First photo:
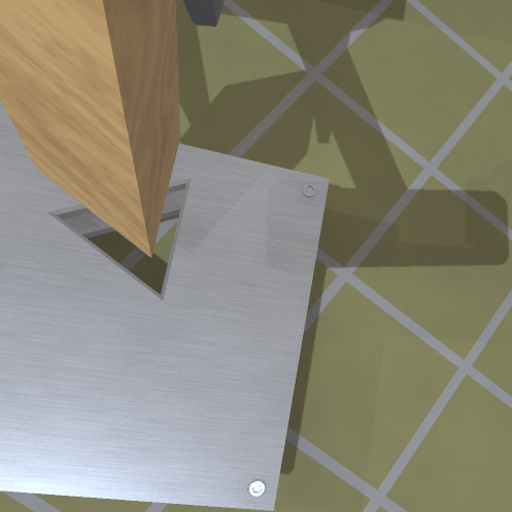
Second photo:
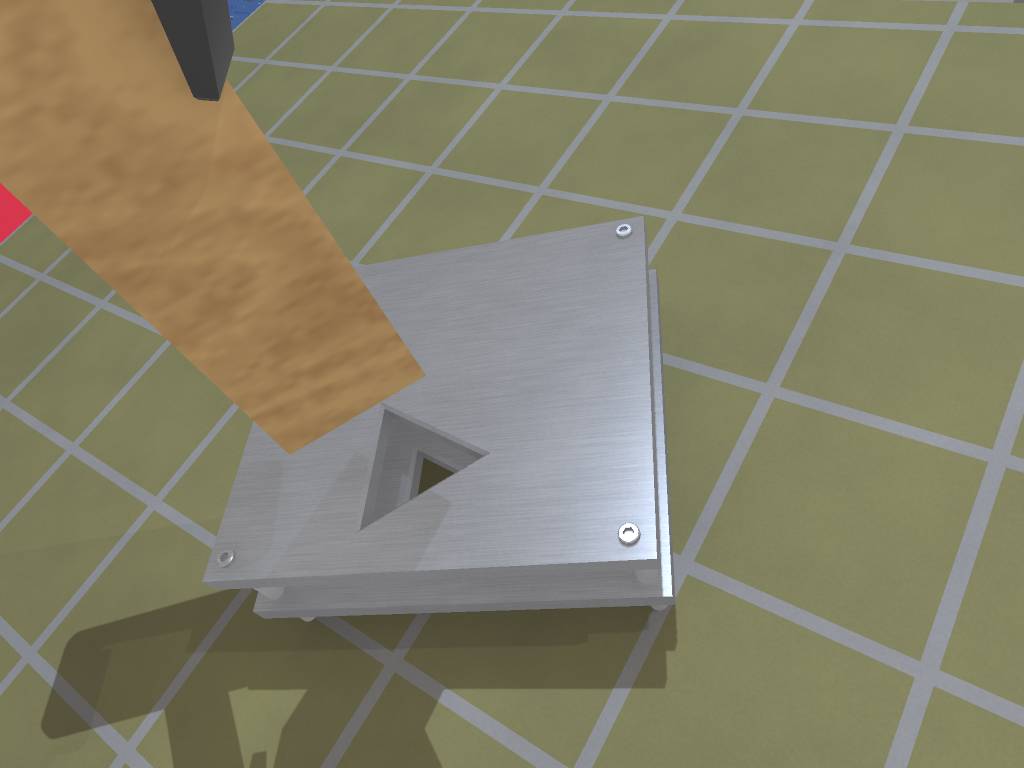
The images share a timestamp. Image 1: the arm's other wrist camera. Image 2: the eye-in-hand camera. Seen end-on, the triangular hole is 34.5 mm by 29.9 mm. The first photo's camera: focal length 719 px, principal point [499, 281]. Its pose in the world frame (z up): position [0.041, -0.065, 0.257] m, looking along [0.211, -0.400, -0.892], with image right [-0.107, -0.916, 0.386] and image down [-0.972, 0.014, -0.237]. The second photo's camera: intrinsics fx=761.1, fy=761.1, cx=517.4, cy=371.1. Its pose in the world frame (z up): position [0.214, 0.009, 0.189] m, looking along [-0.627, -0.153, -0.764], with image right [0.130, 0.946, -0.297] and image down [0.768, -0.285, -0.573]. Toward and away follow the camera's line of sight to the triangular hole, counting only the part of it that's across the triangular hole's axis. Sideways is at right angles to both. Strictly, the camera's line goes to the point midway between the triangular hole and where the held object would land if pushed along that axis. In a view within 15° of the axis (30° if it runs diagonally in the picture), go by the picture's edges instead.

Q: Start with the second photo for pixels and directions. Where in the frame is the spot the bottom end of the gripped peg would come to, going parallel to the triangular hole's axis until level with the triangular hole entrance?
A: [409, 460]
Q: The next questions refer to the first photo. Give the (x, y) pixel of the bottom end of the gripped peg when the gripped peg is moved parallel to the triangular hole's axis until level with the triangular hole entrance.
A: [133, 228]
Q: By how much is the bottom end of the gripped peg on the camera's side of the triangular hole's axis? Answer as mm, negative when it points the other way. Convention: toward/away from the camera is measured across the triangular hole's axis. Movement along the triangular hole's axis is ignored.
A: 0
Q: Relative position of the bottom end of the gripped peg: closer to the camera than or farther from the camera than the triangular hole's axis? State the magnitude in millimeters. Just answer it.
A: 0 mm
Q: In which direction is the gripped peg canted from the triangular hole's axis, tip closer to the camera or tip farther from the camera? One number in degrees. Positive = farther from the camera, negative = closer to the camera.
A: 0
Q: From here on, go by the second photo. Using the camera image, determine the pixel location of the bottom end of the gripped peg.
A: [346, 385]
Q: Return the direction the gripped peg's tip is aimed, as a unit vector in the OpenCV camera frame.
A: [0.29, 0.57, 0.77]
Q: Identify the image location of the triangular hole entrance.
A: [407, 460]
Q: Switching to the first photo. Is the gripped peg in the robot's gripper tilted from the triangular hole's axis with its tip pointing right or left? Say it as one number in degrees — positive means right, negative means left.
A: 0
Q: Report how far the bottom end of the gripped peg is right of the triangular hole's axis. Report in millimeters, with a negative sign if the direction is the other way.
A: 0
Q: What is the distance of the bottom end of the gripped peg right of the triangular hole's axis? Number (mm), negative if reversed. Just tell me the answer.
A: 0
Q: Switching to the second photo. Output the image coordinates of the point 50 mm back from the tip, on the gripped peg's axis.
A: [204, 214]
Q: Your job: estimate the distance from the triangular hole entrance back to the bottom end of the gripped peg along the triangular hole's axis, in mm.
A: 33 mm
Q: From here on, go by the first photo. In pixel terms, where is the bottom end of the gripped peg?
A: [124, 187]
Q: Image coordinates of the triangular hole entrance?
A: [135, 229]
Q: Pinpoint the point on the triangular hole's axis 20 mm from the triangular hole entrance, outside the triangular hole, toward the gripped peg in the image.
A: [130, 205]
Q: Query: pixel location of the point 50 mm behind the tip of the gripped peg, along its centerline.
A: [100, 87]
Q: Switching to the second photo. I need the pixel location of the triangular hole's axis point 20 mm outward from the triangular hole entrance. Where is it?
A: [371, 418]
